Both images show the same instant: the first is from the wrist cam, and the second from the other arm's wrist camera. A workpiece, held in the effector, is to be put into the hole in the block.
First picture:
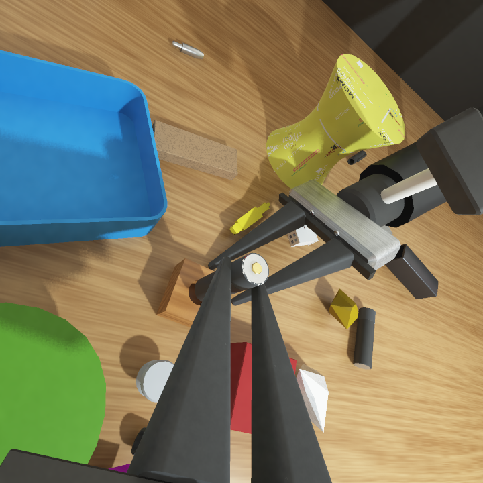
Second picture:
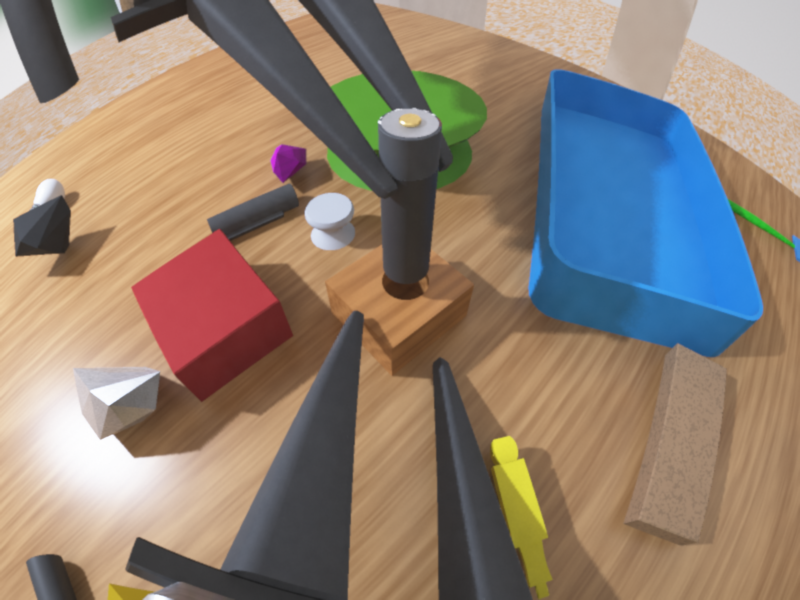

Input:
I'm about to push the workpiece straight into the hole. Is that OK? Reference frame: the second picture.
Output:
Yes. It's lined up and straight, so push it straight in.
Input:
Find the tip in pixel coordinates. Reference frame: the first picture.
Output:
[205, 290]
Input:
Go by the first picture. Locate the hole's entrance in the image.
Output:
[200, 292]
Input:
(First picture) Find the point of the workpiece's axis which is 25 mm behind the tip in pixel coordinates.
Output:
[221, 283]
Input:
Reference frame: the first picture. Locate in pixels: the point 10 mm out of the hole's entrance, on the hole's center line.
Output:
[206, 289]
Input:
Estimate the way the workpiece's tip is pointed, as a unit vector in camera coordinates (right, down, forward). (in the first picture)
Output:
[-0.52, 0.32, 0.79]
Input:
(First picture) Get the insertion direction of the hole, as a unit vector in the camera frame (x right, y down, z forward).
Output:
[-0.52, 0.32, 0.79]
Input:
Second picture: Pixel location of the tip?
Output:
[406, 266]
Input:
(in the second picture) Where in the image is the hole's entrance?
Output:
[405, 280]
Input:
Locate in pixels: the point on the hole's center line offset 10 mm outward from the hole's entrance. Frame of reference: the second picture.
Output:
[406, 265]
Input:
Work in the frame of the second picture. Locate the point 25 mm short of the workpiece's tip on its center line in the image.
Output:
[407, 220]
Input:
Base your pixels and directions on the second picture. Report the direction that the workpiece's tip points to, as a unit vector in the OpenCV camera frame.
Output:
[-0.01, 0.57, 0.82]
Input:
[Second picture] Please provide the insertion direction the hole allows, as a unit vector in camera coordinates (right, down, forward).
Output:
[-0.01, 0.57, 0.82]
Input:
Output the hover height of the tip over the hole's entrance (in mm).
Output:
9
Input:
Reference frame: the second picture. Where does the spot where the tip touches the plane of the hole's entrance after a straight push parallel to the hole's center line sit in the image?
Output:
[405, 280]
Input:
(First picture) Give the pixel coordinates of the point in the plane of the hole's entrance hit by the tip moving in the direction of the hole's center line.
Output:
[200, 292]
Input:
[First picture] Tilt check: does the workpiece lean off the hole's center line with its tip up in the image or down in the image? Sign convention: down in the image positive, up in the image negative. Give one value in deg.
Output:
0
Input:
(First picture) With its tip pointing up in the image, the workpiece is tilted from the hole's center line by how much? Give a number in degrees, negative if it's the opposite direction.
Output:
0
